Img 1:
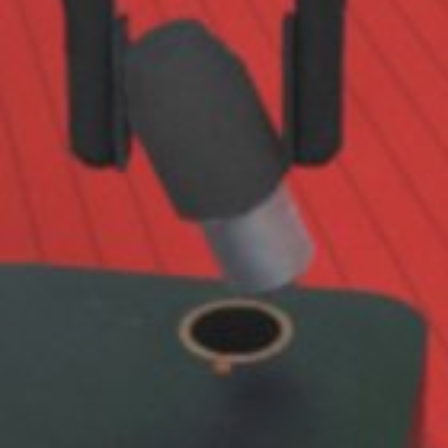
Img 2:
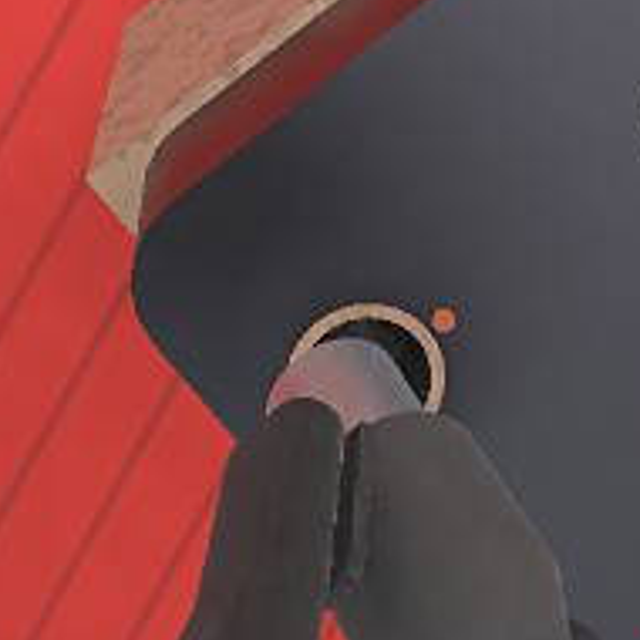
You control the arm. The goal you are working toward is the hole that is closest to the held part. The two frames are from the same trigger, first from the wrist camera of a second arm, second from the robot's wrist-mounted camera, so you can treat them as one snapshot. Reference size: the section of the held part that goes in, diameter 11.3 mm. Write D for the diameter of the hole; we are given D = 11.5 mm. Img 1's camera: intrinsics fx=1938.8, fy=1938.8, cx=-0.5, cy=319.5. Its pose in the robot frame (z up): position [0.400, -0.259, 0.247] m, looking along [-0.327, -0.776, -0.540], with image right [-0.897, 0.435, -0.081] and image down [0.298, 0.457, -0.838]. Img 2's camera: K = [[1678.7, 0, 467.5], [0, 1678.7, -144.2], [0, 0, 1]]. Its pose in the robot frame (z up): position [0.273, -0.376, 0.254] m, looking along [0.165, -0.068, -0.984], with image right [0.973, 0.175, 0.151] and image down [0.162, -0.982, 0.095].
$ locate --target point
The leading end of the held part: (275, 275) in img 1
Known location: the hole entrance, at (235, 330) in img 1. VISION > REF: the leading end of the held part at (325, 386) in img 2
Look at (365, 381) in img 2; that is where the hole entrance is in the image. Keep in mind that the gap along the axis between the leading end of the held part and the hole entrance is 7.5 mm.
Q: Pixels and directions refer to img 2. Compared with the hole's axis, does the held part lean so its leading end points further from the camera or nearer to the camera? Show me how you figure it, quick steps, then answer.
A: Leading end at (325, 386)
20 mm back along its center line: (422, 551)
If it were straight, that would be at (344, 502)
The difference has a component of 76.8 px further from the camera
At about 13.36 px/mm, that's 76.8 / 13.36 = 5.7 mm
Its rear end leans asin(5.7 / 20) = 17° that way, so its leading end points nearer to the camera
Answer: Nearer
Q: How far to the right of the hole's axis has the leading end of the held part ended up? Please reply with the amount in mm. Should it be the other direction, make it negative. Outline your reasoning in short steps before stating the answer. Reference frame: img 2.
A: Leading end at (325, 386), hole at (365, 381)
Gap along the axis ≈ 7.5 mm
Pushed straight in, it lands at (319, 351)
Its miss has a component of 39.6 px to the left
Scale that way ≈ 11.68 px/mm
Offset = 39.6 / 11.68 = 3.4 mm
Answer: -3.4
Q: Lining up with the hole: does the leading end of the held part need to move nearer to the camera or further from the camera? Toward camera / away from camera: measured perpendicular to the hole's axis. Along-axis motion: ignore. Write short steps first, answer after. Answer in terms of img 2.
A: Img 2: leading end at (325, 386), hole at (365, 381)
Img 1: leading end at (275, 275), hole at (235, 330)
Let g be the gap along the axis, d the offset away from img 2's camera, and s the offset to the right in img 2
s ≈ -3.4 mm
In img 2 it looks -0.4 mm out along the axis: 0.4 g + 0.92 d + 0.03 s = -0.4
In img 1 it looks 6.5 mm out along the axis: 0.84 g + 0.34 d - 0.43 s = 6.5
Solving: g = 7.4 mm, d = -3.6 mm
Answer: Further
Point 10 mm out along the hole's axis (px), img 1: (234, 261)
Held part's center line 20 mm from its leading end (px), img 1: (210, 142)
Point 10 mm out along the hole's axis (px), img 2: (377, 431)
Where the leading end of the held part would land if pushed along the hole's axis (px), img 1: (276, 327)
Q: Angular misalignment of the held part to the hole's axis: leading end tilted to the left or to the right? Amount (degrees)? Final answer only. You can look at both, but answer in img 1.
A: 22 deg right
